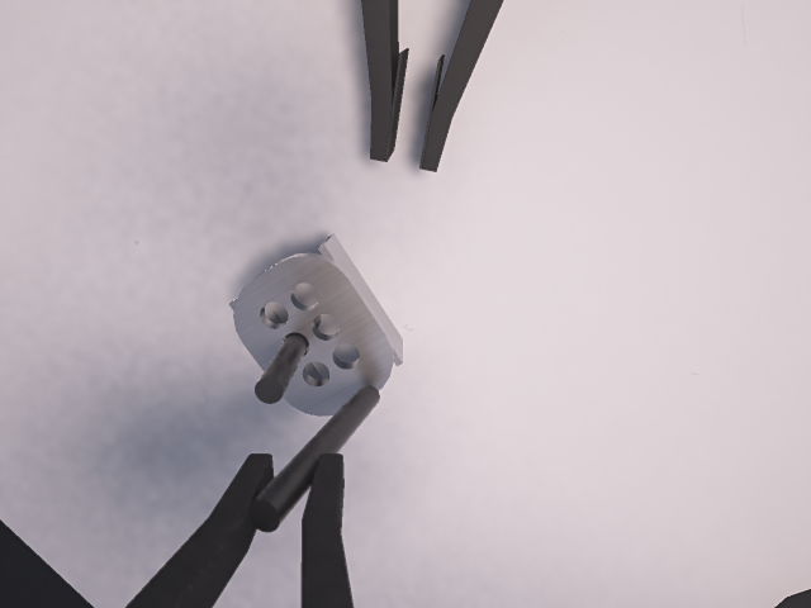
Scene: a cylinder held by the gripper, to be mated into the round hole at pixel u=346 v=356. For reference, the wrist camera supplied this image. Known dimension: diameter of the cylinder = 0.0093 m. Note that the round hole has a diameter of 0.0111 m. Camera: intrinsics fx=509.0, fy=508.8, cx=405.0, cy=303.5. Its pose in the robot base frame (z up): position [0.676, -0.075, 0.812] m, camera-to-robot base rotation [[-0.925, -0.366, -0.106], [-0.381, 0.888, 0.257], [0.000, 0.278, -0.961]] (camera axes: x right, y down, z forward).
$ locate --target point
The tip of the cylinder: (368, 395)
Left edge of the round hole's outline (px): (332, 353)
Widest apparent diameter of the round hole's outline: 28 px
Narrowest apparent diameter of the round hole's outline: 25 px
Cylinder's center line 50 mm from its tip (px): (311, 461)
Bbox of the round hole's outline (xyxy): [332, 343, 359, 369]
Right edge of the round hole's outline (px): (359, 359)
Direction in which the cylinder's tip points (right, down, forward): [0.27, -0.22, 0.94]
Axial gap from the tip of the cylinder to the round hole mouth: 9.7 mm
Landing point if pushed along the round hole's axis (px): (370, 385)
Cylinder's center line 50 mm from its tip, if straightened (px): (357, 471)
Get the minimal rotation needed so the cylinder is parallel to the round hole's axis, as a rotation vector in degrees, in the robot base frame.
[4, -16, 0]
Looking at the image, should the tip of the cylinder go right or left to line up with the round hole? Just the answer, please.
Left
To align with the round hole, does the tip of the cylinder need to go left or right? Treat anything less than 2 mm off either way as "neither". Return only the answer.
Left
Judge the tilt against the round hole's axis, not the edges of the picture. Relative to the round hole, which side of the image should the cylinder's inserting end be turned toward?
Left
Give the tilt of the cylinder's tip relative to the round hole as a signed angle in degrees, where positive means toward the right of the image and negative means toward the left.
+16°
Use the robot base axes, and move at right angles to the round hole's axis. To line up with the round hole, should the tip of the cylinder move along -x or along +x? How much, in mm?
+x, 13.6 mm
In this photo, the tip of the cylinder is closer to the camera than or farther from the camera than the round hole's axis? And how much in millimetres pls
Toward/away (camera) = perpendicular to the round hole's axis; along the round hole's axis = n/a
Farther, 10.1 mm
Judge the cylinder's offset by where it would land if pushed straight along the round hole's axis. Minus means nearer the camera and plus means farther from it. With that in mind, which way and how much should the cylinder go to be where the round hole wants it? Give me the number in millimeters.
-10.1 mm
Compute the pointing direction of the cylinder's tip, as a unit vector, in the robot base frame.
[-0.27, -0.06, -0.96]
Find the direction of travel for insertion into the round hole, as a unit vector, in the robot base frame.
[0.00, 0.00, -1.00]
